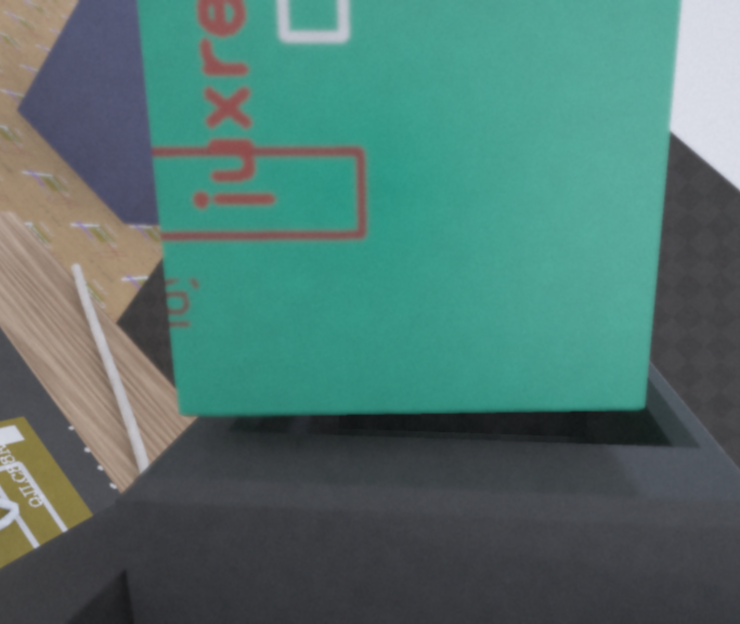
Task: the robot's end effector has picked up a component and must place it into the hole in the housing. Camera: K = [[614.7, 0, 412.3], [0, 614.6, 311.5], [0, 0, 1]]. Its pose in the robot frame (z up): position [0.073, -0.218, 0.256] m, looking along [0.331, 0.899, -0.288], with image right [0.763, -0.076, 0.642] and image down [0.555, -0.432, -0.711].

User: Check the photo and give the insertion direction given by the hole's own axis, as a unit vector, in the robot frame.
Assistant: [0.63, -0.18, -0.76]

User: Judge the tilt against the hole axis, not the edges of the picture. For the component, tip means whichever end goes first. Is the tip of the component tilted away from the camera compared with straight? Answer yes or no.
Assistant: no

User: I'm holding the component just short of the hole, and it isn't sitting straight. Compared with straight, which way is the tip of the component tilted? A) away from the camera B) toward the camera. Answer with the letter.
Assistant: B

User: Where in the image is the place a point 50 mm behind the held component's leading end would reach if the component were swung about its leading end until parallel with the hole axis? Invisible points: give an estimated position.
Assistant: [405, 18]

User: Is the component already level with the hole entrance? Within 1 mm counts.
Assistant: No

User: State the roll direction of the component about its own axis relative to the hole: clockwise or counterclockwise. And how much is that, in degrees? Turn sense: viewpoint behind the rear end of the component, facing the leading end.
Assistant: Counterclockwise, 7°

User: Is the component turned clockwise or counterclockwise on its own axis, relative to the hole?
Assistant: Counterclockwise

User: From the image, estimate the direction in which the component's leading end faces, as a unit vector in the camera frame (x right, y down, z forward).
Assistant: [0.00, 0.97, 0.24]

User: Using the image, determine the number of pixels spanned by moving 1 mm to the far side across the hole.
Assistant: 1.9

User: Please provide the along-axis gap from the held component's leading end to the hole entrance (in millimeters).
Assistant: 4.7 mm

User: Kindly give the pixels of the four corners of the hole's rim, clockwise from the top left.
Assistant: [334, 313], [594, 318], [680, 440], [245, 425]

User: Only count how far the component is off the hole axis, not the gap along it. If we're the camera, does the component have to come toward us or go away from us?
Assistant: away from us

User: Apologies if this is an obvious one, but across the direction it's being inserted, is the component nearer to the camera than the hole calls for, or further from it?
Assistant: nearer

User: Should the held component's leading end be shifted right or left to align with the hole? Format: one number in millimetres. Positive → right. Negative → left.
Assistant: +8.8

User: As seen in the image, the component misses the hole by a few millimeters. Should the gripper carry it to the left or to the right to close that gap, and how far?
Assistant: To the right, 8.8 mm

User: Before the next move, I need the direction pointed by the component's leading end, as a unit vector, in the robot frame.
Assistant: [0.62, -0.21, -0.76]

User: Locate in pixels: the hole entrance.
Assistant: [459, 359]

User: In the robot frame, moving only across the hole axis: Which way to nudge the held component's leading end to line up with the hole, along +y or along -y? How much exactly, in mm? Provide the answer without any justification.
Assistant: +y, 5.9 mm

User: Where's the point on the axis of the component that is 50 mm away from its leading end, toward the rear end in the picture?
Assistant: [407, 20]
